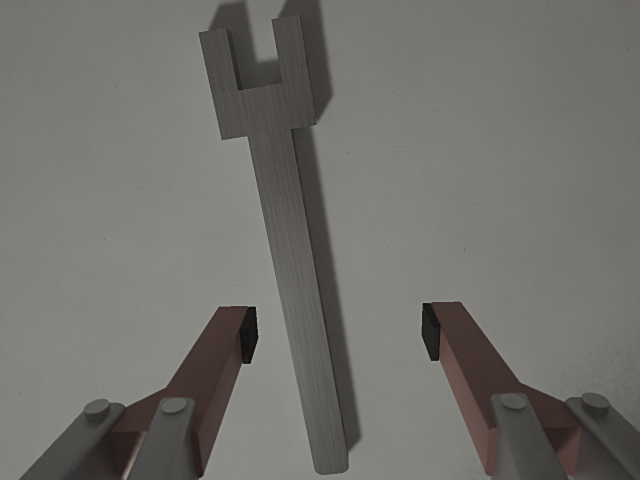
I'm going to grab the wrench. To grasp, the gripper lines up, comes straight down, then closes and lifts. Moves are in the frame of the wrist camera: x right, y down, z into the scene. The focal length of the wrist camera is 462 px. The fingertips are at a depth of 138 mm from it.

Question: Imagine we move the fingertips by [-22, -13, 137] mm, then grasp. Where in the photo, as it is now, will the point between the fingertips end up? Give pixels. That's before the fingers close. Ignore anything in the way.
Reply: [292, 259]

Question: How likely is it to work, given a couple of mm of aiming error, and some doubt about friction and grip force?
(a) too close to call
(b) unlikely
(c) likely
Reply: a

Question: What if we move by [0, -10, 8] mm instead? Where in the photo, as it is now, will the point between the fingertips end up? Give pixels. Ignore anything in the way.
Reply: [337, 284]

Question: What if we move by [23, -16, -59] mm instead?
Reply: [489, 289]
